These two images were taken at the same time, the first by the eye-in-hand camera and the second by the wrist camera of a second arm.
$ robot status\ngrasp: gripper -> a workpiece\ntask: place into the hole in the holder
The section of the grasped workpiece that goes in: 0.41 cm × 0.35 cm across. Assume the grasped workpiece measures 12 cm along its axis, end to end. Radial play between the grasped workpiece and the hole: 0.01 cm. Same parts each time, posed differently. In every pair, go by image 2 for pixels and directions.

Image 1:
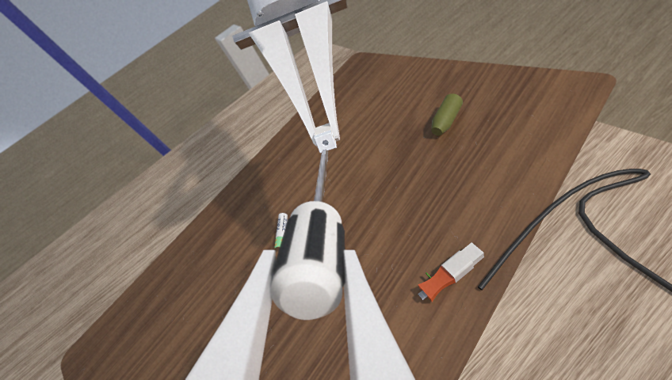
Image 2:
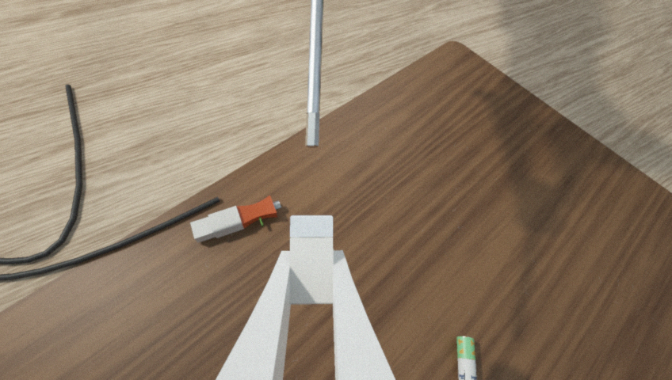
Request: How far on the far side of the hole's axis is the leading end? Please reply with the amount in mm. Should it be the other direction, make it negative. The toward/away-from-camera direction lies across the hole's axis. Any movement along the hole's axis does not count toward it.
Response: -1.7

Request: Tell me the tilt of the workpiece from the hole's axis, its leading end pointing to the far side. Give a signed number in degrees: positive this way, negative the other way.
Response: 3.0

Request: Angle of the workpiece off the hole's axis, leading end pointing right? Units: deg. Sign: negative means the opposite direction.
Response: -1.9

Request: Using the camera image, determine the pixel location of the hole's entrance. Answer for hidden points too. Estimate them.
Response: (312,216)

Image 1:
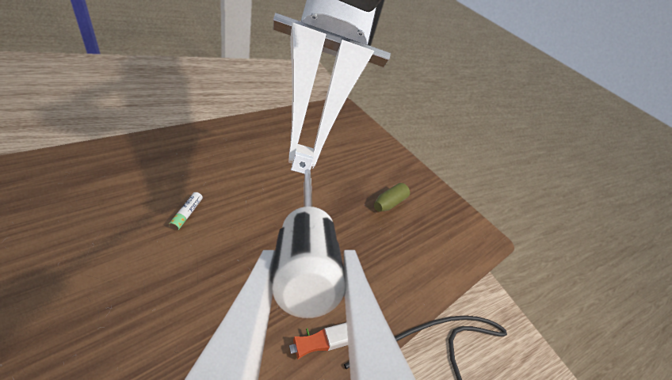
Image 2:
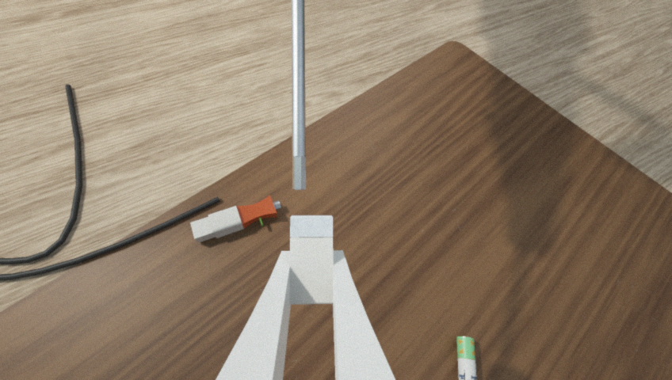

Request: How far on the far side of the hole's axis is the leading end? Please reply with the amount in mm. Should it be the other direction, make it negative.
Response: 0.8

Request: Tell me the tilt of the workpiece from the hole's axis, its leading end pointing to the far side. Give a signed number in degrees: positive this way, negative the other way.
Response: 5.8

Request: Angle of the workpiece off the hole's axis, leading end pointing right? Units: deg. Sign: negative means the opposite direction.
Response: 0.6

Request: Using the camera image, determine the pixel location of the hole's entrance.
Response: (312,216)

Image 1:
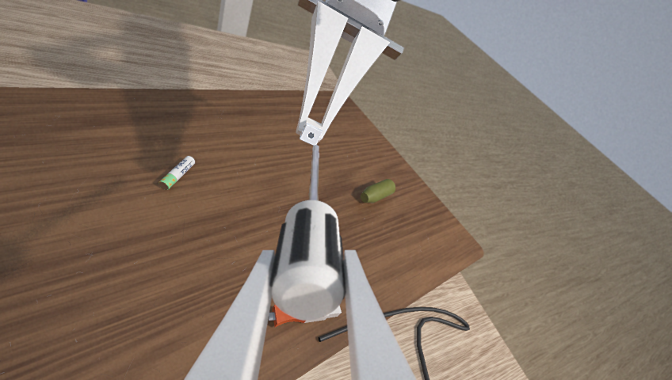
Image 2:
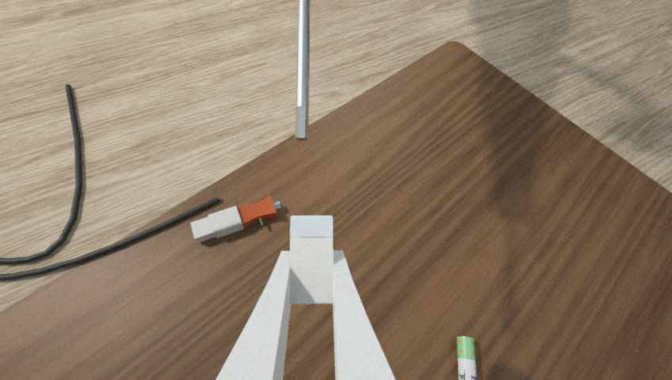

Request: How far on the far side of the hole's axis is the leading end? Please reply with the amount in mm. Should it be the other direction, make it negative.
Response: -0.2

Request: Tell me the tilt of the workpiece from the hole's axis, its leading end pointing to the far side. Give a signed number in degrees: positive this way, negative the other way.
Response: -3.3

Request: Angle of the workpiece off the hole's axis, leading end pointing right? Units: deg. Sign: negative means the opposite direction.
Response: -0.6

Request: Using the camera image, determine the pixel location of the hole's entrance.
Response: (312,216)

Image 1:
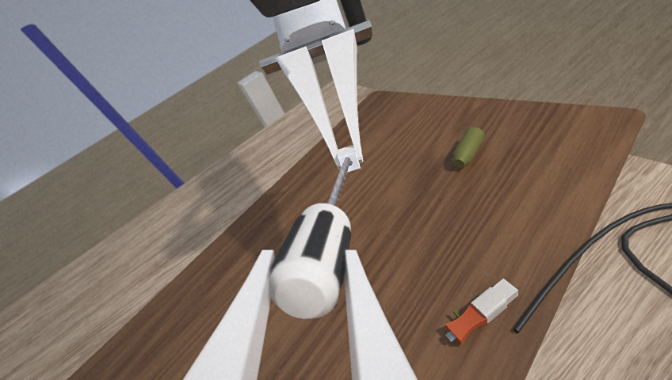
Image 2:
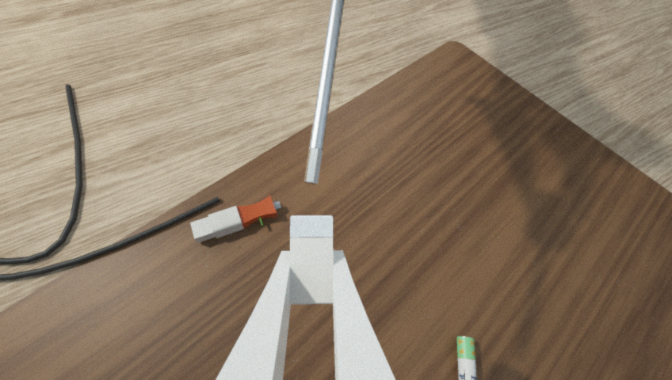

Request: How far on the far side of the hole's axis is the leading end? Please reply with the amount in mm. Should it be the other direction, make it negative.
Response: -4.9

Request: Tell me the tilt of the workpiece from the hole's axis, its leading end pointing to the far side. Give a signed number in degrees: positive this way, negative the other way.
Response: -0.2

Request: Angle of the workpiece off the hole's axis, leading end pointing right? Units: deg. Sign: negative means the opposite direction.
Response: -8.2

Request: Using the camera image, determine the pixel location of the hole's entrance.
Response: (312,216)

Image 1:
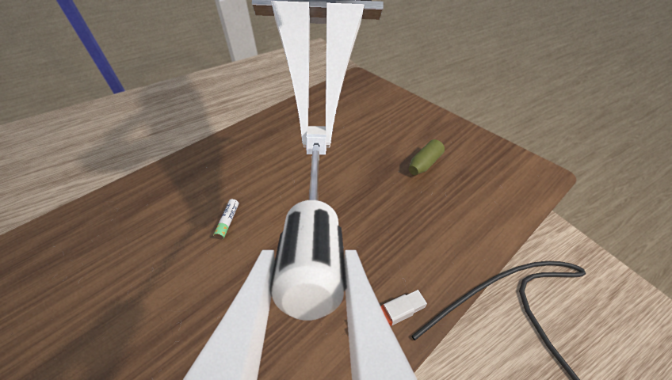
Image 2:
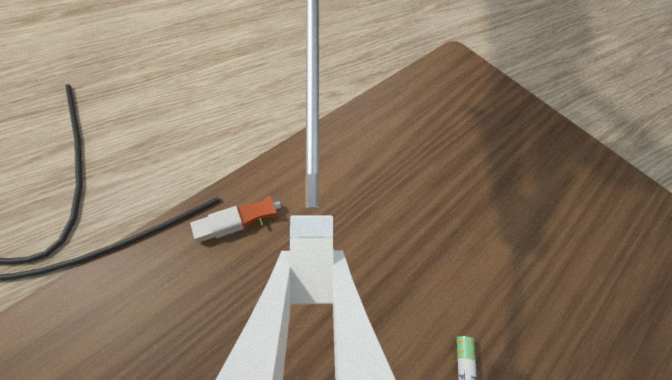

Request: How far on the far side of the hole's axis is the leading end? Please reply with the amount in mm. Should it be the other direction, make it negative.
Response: 0.0

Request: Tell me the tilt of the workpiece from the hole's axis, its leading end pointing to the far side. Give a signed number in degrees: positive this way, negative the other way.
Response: 0.0

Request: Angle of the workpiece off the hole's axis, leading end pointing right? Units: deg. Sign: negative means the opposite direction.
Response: 0.0

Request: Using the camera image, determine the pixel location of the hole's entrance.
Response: (312,216)
